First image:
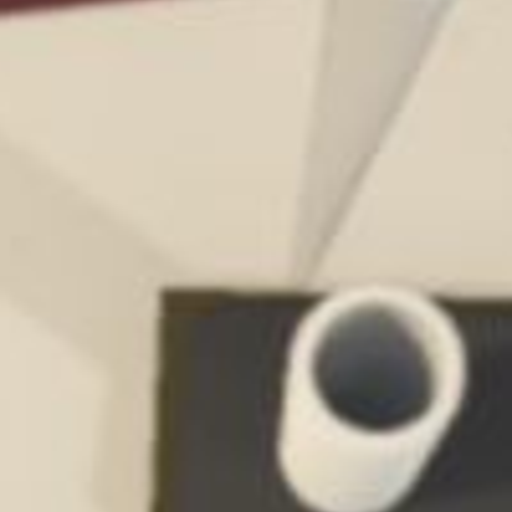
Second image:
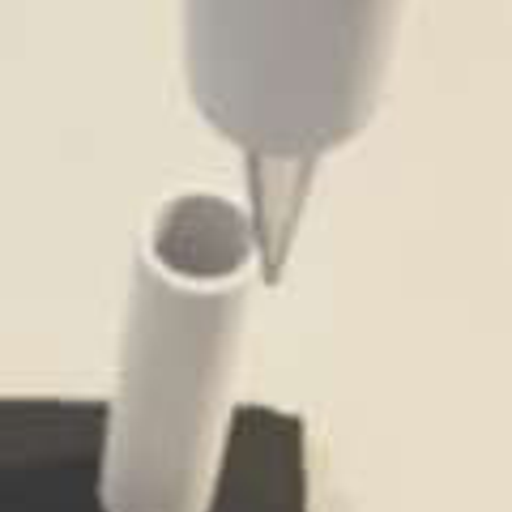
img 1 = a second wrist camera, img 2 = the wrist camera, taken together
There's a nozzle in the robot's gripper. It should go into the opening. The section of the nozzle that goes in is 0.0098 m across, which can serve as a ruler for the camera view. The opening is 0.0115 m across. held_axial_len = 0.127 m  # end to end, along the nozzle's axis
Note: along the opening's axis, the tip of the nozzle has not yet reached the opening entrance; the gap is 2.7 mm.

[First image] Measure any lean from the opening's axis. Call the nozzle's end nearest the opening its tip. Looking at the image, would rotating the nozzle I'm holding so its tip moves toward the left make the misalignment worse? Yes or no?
Yes
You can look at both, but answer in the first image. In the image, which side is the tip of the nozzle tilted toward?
Left
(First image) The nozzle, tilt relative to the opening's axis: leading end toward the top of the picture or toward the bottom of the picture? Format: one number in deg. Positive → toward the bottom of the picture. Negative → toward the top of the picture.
16
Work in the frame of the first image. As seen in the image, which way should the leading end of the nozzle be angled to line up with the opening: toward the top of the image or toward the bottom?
top
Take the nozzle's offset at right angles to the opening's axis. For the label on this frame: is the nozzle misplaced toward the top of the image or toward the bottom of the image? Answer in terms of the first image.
Top
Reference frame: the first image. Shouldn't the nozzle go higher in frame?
No
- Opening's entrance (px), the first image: (378, 367)
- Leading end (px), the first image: (300, 275)
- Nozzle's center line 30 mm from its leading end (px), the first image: (360, 85)
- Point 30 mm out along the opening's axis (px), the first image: (400, 302)
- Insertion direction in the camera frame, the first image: [0.00, 0.17, 0.99]
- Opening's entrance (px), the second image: (201, 236)
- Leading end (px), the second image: (271, 277)
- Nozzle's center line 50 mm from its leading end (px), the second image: (288, 78)
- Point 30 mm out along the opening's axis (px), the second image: (236, 45)
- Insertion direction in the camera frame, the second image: [0.00, 0.43, 0.90]
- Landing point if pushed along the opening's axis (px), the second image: (267, 292)
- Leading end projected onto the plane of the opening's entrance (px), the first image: (299, 281)
